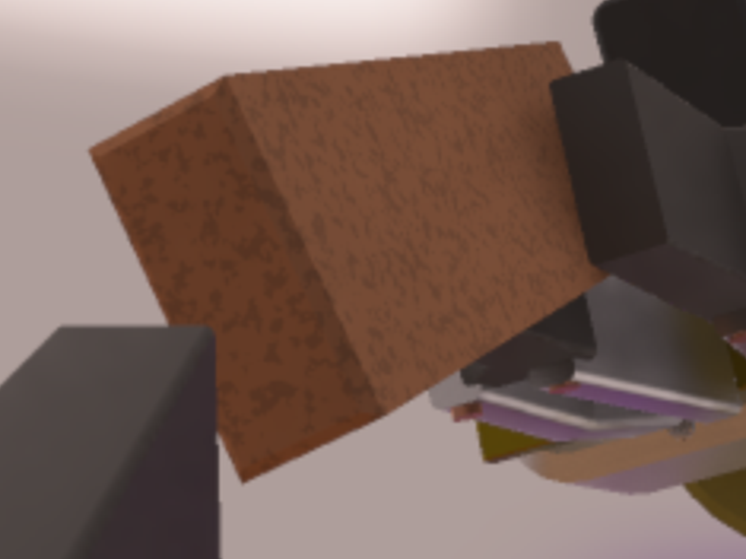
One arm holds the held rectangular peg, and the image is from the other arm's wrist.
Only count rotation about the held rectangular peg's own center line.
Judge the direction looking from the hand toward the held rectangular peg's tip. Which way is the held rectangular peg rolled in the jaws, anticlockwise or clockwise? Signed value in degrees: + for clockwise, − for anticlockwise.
9
